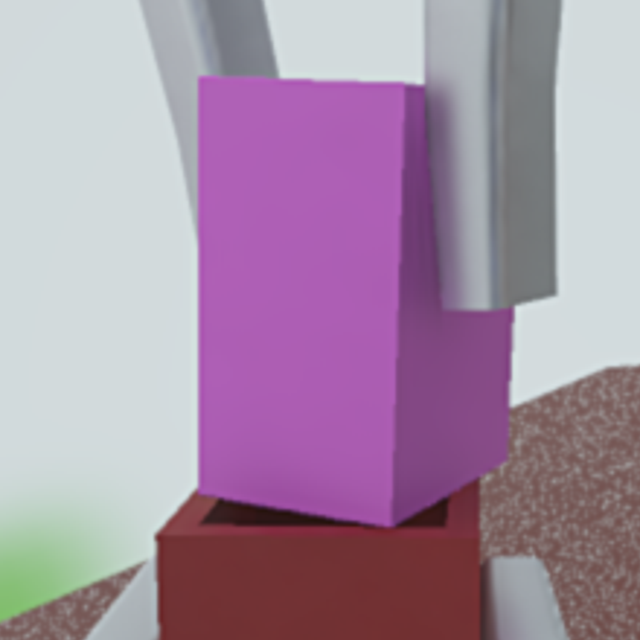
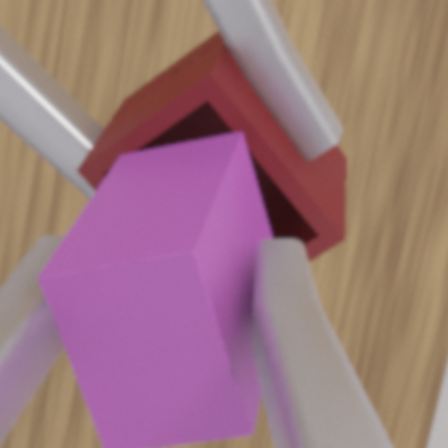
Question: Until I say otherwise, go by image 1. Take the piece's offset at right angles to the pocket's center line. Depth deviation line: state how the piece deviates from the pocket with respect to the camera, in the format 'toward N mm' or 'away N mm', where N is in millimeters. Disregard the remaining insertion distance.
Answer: away 1.0 mm
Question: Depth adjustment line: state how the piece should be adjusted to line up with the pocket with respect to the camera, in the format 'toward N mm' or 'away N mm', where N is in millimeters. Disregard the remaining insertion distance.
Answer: toward 1.0 mm
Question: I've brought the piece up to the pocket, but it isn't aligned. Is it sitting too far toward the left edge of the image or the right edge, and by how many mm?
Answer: The right edge, 2.7 mm
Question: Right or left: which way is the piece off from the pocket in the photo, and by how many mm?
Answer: Right, 2.7 mm
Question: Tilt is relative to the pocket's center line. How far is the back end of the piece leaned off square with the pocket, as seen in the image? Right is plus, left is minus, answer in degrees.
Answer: 2°
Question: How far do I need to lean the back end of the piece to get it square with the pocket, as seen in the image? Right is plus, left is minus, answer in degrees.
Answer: -2°
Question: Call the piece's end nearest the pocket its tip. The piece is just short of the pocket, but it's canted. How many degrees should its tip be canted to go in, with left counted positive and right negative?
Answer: -2°
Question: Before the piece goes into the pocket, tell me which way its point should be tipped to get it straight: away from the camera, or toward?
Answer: Toward
